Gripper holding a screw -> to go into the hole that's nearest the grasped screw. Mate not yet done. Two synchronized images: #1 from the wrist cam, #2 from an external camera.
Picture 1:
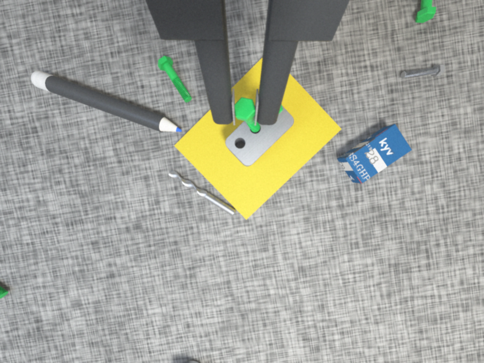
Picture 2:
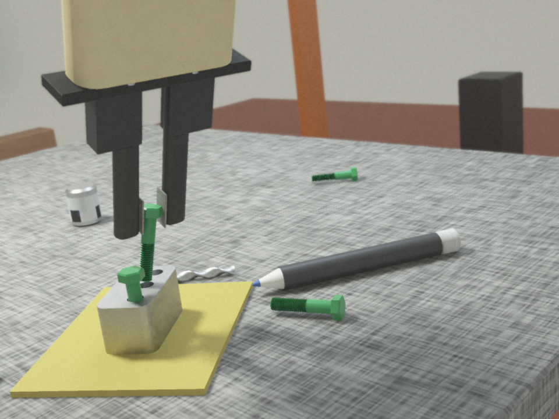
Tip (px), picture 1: [255, 127]
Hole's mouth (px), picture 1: [255, 128]
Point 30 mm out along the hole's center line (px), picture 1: [257, 118]
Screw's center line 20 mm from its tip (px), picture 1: [250, 119]
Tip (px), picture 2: [145, 279]
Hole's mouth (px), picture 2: [145, 284]
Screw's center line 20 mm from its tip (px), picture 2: [147, 245]
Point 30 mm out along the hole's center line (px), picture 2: [137, 234]
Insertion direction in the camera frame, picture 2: [0.11, 0.95, 0.30]
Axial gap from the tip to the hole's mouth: 3.0 mm
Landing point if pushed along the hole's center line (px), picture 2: [146, 284]
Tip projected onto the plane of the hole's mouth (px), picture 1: [255, 128]
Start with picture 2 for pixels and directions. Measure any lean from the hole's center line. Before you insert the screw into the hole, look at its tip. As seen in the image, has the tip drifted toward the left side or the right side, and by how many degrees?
The left side, 13 degrees
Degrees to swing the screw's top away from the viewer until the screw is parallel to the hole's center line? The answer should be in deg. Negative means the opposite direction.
-1
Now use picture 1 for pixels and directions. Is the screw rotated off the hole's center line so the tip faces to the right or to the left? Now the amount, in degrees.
Right, 13°
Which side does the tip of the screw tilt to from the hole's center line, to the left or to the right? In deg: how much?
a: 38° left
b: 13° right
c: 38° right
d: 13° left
b
